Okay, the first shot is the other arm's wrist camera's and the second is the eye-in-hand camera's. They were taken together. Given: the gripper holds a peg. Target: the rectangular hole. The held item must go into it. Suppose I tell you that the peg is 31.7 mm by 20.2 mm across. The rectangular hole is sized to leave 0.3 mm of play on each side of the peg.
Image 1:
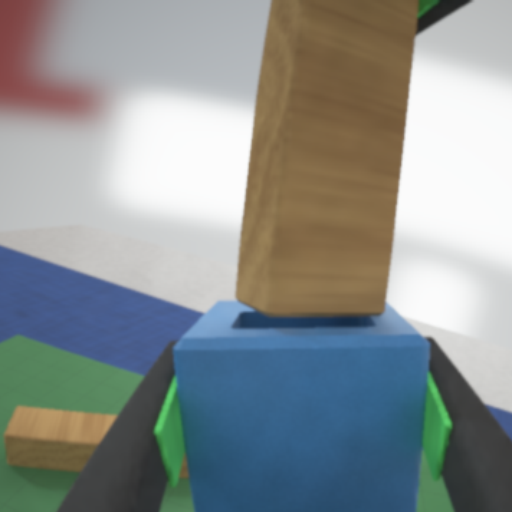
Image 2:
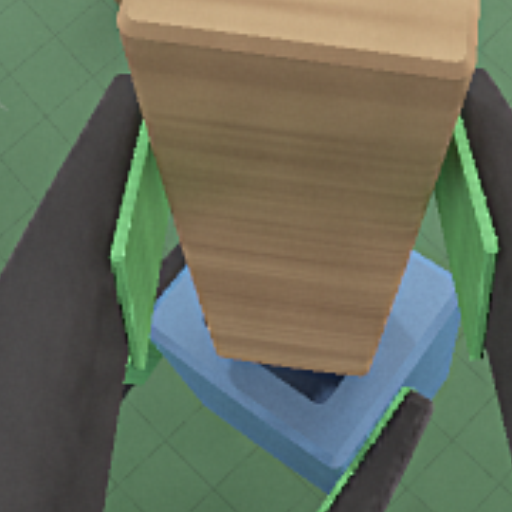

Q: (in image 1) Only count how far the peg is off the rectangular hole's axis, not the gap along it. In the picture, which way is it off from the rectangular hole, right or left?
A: right

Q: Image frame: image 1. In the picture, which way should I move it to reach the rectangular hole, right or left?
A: left

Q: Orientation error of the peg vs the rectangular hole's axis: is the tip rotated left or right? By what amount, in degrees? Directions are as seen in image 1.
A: Left, 6 deg

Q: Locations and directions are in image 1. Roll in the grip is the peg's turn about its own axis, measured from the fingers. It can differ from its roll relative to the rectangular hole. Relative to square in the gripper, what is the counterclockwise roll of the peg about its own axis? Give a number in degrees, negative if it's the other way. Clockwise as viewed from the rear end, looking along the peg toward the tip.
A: -9

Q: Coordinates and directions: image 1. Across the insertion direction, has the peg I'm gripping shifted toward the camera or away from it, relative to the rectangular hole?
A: It has shifted away from the camera.

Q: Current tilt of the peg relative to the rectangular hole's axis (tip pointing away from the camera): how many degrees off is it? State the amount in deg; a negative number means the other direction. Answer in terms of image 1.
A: -1

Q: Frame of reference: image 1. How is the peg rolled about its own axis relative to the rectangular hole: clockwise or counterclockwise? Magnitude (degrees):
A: Counterclockwise, 29 deg
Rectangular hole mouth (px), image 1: (303, 318)
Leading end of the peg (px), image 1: (309, 308)
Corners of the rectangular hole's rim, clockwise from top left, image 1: (240, 311), (365, 309), (377, 327), (229, 329)
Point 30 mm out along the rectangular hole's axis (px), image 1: (302, 190)
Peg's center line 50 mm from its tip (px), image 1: (332, 102)
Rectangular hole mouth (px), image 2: (288, 325)
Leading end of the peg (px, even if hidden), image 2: (297, 321)
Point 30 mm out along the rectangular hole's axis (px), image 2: (271, 273)
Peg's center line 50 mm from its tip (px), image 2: (299, 236)
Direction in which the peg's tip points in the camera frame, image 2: [-0.08, 0.50, 0.86]
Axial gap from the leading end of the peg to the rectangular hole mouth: 2.0 mm
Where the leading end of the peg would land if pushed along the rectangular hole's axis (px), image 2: (298, 324)
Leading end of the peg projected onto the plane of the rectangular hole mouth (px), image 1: (309, 317)

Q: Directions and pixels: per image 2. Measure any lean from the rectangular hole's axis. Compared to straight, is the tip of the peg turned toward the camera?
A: No

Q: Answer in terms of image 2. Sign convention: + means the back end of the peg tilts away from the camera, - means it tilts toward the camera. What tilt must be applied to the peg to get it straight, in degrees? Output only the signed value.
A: +4
